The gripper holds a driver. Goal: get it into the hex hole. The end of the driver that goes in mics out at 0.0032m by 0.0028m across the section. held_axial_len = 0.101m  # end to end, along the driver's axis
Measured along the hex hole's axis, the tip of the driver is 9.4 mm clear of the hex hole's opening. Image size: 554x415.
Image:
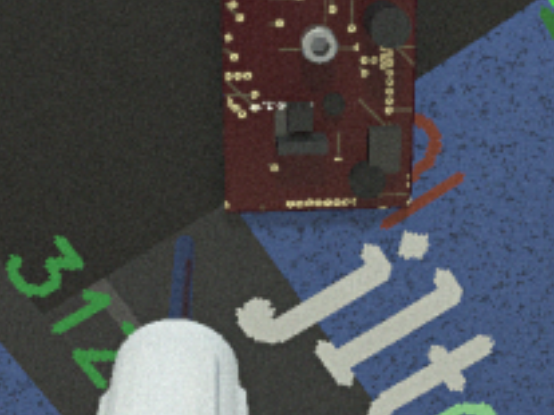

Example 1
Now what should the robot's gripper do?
Twist the driver 5 degrees counterclockwise, as seen from its back end. Move the driver 27.8 mm right and 28.5 mm to the near side. Then guide it straight in.
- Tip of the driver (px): [185, 242]
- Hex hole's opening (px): [320, 46]
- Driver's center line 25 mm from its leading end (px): [180, 308]
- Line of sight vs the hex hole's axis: 13 degrees
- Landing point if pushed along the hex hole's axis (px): [186, 222]
